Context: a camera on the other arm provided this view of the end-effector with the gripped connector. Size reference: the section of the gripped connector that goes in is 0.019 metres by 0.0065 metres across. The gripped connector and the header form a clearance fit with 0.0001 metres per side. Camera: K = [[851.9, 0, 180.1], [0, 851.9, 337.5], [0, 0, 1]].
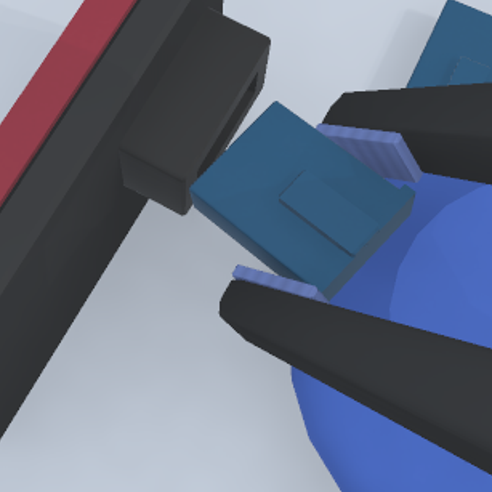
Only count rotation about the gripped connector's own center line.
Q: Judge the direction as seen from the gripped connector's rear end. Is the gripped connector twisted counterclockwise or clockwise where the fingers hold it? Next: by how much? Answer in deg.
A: Clockwise, 2 deg
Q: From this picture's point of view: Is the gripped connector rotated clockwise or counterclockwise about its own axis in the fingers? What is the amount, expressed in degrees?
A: Clockwise, 2 deg
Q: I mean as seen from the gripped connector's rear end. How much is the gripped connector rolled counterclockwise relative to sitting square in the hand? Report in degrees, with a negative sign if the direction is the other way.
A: -2
